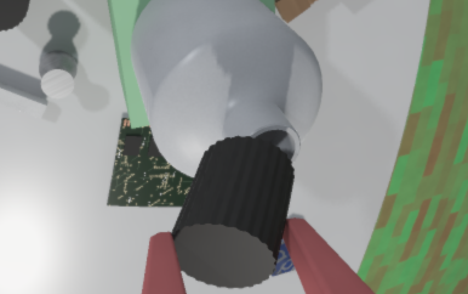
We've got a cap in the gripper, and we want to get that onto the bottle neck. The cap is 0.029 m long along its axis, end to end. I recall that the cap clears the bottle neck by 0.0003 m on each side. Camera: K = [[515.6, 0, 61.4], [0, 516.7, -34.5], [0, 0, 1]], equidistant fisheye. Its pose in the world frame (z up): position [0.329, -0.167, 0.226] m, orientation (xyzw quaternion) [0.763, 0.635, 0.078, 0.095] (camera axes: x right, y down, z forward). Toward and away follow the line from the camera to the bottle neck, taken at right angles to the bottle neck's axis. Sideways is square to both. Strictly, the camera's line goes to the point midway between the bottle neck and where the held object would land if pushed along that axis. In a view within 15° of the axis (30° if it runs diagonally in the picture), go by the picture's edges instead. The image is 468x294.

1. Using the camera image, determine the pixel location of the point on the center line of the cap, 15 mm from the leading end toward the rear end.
[234, 214]
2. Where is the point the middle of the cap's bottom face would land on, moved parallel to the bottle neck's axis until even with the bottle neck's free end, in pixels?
[239, 158]
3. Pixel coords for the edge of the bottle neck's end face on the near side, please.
[256, 130]
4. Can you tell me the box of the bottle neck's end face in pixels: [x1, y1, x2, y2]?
[235, 124, 300, 182]
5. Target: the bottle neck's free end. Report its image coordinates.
[268, 154]
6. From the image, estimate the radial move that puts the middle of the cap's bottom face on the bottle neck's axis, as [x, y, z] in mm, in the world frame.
[1.2, 8.5, 0.0]
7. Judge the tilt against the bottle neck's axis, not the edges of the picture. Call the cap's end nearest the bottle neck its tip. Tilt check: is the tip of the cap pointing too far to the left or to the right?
right
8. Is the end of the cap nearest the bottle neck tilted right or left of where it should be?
right
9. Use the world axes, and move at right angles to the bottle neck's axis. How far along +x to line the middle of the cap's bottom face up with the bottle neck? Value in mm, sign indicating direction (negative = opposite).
1.2
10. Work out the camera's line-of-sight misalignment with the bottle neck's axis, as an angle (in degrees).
41.6
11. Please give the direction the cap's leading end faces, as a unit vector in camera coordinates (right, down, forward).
[0.45, -0.40, 0.80]
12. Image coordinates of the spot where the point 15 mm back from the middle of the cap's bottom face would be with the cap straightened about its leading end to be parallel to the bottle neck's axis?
[265, 207]
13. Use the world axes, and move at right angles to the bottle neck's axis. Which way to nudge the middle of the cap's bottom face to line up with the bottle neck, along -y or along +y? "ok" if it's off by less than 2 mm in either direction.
+y
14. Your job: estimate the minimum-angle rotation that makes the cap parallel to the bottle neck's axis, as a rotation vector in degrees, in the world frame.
[-29, -7, 0]
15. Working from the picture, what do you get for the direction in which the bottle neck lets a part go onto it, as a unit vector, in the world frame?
[0.00, 0.00, -1.00]
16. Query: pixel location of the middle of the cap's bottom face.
[247, 171]
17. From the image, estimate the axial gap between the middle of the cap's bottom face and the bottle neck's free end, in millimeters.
6.4
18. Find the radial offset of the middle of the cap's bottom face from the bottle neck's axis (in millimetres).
8.5
